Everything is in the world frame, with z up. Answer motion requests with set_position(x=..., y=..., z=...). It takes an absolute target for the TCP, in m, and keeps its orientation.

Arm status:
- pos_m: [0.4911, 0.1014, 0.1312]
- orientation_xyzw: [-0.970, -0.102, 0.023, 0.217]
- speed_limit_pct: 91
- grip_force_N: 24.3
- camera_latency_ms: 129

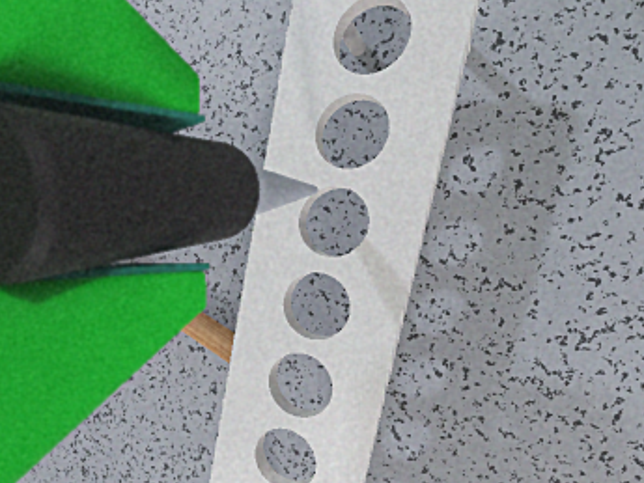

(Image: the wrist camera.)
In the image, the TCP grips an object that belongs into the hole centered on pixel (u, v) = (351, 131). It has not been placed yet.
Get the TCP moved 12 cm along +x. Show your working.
Now at [0.4911, 0.1014, 0.1312]
Move by [0.1200, 0.0000, 0.0000]
x: 0.4911 + 0.1200 = 0.6111
y: 0.1014 + 0.0000 = 0.1014
z: 0.1312 + 0.0000 = 0.1312
Answer: set_position(x=0.6111, y=0.1014, z=0.1312)
